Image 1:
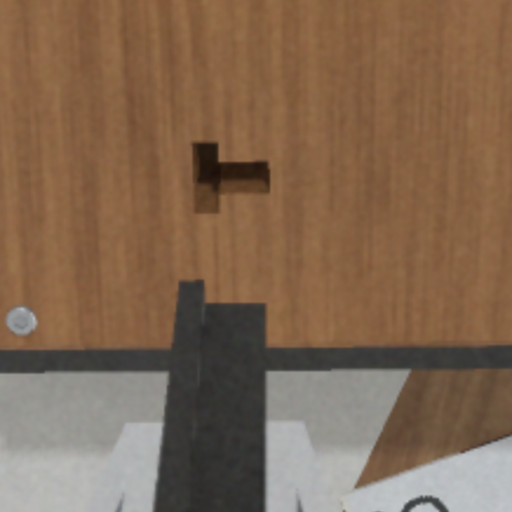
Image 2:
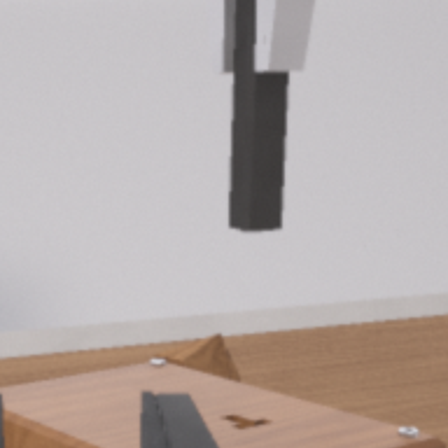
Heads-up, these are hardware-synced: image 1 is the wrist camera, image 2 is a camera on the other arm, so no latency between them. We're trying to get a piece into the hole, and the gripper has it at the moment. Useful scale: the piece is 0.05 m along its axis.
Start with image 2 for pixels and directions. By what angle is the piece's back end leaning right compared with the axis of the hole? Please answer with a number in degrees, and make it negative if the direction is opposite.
0
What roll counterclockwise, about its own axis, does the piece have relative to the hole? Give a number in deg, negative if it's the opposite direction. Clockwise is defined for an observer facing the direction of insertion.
0
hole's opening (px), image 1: [231, 178]
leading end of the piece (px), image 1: [223, 317]
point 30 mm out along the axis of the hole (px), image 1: [226, 273]
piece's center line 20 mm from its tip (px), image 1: [218, 408]
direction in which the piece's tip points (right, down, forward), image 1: [0.03, -0.43, 0.90]
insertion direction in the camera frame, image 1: [0.03, -0.43, 0.90]
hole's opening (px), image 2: [241, 420]
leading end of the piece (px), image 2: [250, 229]
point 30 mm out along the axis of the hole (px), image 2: [247, 282]
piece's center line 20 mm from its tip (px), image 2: [253, 129]
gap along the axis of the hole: 40.9 mm
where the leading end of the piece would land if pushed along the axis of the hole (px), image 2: [242, 420]
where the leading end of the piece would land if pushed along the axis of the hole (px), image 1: [231, 180]
